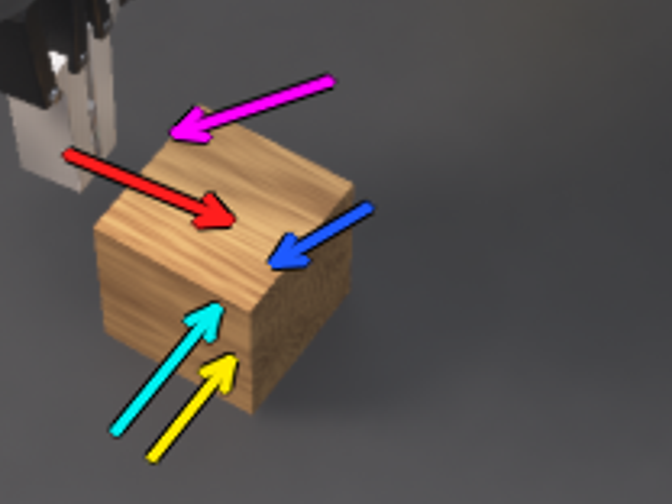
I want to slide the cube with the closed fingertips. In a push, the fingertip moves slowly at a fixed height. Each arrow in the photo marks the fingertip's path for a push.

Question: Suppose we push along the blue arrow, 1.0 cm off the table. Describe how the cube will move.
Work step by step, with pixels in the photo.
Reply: The push goes from (367, 207) to (275, 262).
In the photo, it goes mostly left.
The center of mass is at (226, 260). Projected to the push's height, it's at (227, 293).
The push's line passes through the center of mass.
Pushing left, through the center of mass, slides it with almost no turn.
Answer: It slides along with almost no turn.
